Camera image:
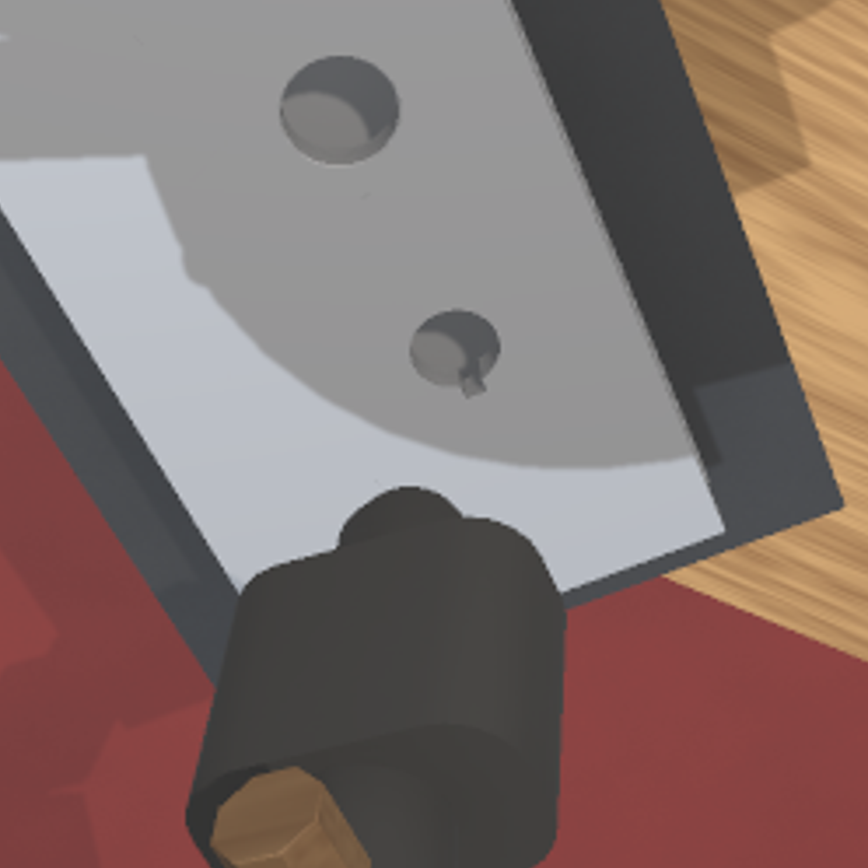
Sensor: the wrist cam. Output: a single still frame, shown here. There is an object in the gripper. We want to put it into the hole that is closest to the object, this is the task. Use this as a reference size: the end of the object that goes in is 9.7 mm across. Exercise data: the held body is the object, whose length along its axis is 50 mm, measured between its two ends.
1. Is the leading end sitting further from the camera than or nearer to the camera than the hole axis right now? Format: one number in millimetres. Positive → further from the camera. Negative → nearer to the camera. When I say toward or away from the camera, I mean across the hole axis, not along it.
3
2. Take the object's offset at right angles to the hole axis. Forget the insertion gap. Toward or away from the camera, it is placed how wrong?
Too far away from the camera
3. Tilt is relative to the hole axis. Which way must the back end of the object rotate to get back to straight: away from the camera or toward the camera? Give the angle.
Toward the camera, 1.7°
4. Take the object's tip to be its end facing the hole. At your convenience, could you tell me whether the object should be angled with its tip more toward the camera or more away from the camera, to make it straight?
Away
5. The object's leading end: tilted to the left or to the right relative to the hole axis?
Right
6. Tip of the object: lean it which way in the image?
Left
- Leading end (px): x=412, y=527
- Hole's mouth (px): x=340, y=112
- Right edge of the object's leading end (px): x=463, y=526
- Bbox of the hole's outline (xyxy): [280, 57, 398, 166]
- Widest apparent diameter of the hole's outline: 118 px
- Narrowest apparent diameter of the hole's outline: 108 px
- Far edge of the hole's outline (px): x=345, y=165
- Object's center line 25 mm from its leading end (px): x=374, y=796
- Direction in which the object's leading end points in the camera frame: [0.07, -0.60, 0.80]
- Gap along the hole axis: 60 mm
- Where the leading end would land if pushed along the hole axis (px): x=368, y=141
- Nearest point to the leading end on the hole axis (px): x=374, y=493
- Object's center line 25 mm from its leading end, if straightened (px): x=442, y=784
